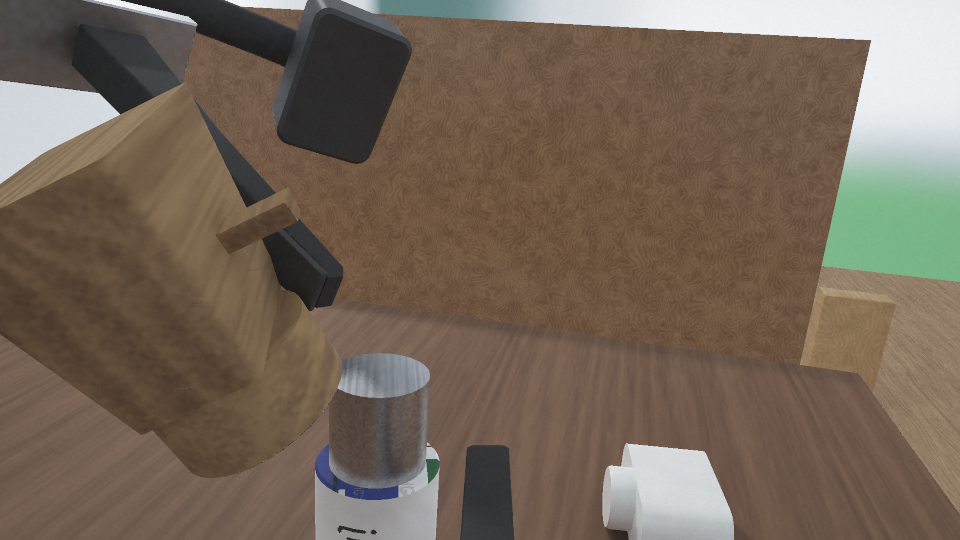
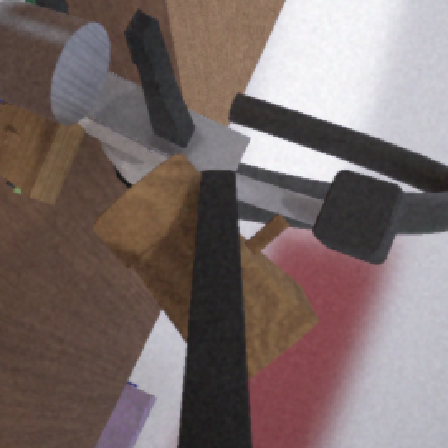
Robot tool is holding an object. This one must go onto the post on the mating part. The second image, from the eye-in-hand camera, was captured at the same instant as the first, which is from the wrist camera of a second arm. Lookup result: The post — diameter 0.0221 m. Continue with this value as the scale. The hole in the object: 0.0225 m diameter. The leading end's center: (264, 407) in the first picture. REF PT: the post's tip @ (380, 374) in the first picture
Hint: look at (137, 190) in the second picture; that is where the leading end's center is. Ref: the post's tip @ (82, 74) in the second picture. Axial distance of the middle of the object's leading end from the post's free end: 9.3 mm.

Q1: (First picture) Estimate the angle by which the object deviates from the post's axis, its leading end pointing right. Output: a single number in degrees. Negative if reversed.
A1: +29
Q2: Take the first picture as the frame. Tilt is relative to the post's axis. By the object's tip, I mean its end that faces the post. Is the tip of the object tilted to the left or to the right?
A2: The tip is tilted to the right.
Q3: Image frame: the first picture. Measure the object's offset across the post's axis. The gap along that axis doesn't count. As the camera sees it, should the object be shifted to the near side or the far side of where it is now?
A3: the far side
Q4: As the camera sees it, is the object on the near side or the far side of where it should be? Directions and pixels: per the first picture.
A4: the near side
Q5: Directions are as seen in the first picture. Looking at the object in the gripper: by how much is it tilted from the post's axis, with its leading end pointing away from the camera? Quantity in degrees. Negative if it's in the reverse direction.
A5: +8
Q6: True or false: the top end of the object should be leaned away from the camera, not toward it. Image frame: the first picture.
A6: True
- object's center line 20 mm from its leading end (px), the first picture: (194, 317)
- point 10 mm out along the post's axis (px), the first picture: (381, 331)
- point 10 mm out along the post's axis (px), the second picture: (124, 89)
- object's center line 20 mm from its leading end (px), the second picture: (190, 251)
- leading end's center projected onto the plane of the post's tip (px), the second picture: (105, 177)
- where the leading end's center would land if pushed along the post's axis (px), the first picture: (266, 455)
